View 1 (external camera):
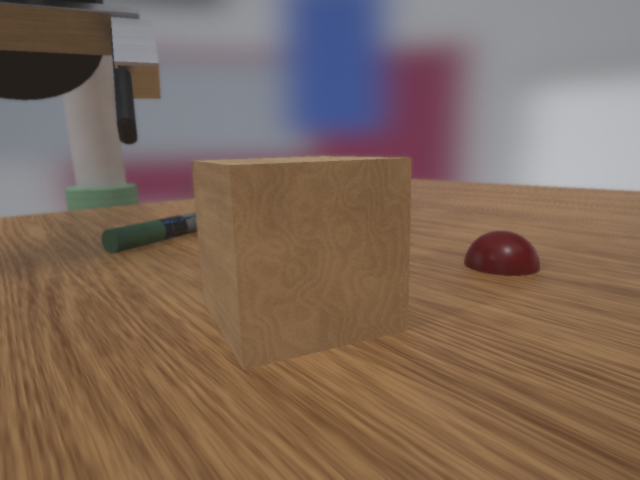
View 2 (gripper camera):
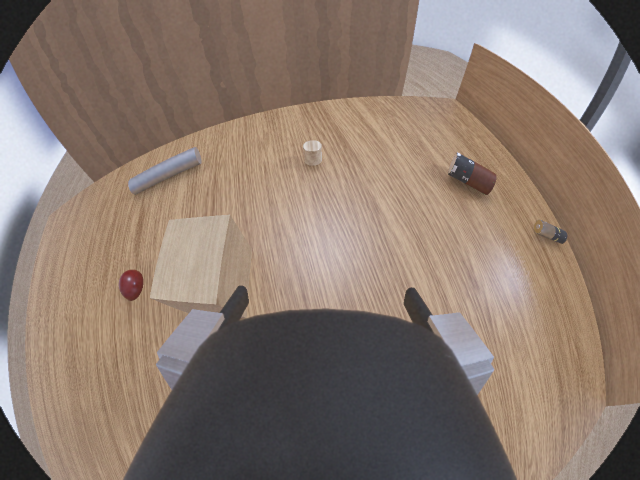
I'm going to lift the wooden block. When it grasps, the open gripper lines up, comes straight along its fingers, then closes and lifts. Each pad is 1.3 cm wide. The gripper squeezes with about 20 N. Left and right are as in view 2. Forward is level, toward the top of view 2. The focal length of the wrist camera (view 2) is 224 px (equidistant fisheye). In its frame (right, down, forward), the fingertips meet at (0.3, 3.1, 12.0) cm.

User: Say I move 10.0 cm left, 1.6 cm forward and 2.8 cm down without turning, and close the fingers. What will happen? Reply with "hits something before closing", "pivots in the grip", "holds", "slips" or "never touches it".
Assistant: holds
